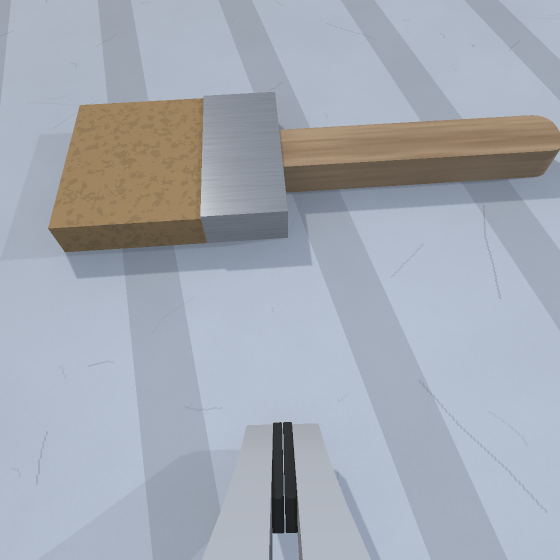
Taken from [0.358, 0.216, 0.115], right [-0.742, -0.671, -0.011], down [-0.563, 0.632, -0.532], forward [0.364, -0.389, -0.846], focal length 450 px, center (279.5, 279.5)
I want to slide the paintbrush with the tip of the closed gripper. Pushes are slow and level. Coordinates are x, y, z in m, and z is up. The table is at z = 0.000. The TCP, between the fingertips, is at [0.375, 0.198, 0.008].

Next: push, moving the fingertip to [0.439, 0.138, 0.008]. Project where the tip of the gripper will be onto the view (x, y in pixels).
[260, 167]

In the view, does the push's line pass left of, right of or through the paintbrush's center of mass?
Through it

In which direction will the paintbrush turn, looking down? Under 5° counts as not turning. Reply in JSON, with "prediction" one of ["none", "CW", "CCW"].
{"prediction": "none"}

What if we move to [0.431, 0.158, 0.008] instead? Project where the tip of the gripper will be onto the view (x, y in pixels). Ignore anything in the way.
[235, 213]

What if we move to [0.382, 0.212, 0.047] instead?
[186, 409]
